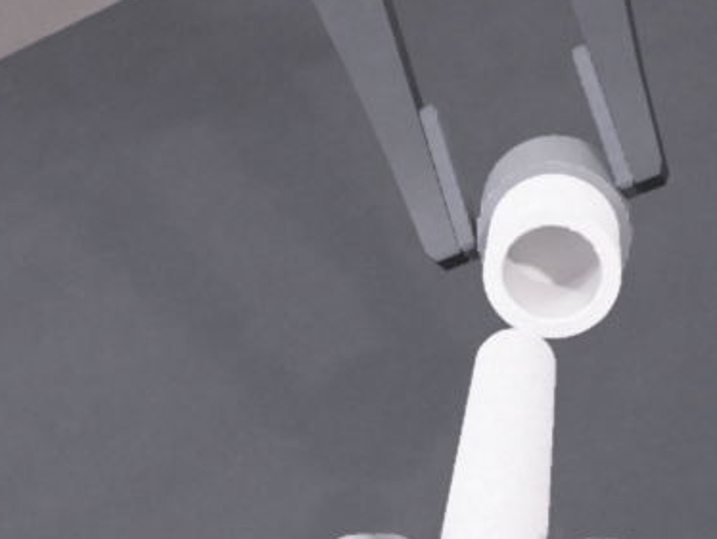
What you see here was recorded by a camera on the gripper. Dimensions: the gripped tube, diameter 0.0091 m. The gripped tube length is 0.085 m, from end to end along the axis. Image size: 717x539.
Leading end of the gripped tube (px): [515, 367]
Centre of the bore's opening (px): [552, 273]
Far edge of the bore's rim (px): [548, 320]
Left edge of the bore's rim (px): [502, 269]
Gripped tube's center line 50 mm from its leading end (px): [496, 522]
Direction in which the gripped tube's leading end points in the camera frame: [-0.08, -0.22, 0.97]
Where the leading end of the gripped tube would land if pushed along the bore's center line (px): [516, 358]
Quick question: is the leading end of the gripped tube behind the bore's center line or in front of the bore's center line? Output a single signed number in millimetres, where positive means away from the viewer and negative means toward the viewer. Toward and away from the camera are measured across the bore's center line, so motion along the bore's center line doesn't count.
10.7
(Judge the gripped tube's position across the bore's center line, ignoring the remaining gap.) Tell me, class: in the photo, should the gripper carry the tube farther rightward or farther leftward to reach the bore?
It should carry it farther rightward.
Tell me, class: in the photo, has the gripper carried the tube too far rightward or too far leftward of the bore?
It has carried it too far leftward.
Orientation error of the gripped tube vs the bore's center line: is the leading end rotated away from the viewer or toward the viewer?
Away
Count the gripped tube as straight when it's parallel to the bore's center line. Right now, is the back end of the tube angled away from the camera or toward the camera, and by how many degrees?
Toward the camera, 6 degrees
